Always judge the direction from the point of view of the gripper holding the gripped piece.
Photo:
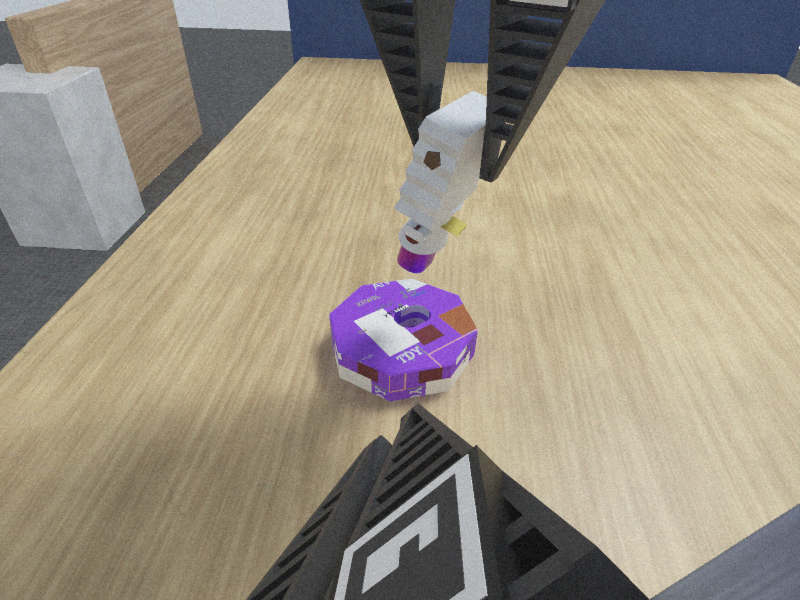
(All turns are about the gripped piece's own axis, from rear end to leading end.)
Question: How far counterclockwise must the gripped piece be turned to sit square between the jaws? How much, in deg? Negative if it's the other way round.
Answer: -7
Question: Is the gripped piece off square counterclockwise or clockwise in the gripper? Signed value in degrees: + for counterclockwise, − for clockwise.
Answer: 7
